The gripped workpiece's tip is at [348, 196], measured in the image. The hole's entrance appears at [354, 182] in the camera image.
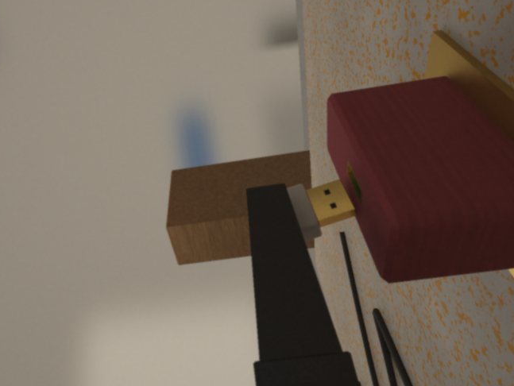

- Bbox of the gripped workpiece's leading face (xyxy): [340, 178, 356, 216]
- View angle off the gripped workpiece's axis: 83.1°
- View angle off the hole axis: 76.0°
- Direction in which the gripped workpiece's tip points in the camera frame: [0.93, -0.35, -0.12]
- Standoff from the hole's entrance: 1.1 mm
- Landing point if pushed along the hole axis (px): [351, 196]

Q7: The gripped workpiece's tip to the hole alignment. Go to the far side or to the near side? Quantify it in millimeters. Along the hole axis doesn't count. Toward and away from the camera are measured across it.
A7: Near side, 7.3 mm

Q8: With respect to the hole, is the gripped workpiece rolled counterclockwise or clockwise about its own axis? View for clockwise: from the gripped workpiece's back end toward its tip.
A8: Clockwise

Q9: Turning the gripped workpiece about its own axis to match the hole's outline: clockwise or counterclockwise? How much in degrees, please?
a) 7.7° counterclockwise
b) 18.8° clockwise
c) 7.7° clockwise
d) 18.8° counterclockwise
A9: a

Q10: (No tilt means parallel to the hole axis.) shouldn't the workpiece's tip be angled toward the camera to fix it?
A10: no

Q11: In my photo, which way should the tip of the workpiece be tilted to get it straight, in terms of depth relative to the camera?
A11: Away from the camera

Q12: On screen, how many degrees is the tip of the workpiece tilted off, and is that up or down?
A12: 10.6°, up

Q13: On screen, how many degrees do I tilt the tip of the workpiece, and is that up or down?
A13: 10.6°, down

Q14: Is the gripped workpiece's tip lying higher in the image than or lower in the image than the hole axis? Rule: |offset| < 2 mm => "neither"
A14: Lower

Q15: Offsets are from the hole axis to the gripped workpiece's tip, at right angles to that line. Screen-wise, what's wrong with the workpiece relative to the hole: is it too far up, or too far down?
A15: It's too far down on the screen.

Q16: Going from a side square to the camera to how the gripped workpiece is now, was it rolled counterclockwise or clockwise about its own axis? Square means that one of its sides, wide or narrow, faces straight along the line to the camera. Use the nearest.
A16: Counterclockwise
